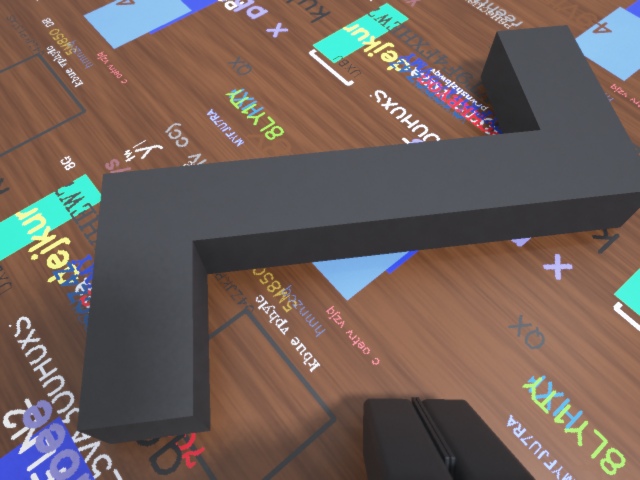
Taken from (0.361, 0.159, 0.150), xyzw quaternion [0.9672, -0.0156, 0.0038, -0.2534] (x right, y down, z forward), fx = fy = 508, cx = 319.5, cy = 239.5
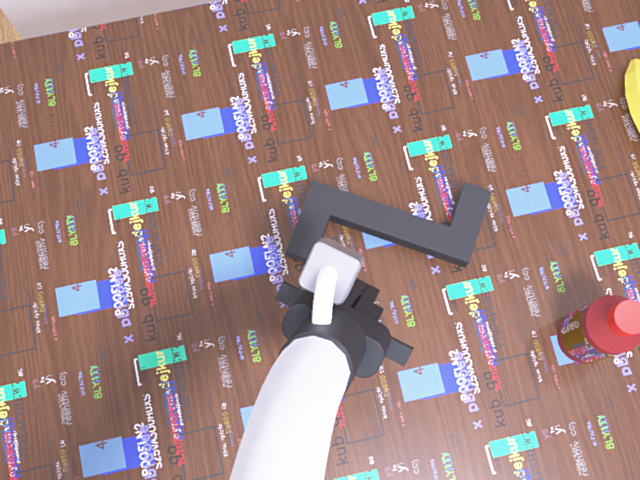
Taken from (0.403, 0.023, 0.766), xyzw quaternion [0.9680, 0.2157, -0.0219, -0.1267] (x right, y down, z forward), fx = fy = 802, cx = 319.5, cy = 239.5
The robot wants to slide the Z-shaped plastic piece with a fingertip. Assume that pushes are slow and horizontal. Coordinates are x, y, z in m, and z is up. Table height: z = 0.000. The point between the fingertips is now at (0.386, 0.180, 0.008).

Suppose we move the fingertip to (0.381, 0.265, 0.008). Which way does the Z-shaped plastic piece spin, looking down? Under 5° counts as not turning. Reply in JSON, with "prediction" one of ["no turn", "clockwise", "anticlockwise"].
{"prediction": "no turn"}

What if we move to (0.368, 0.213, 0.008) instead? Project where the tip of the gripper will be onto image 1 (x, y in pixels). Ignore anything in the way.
(339, 313)
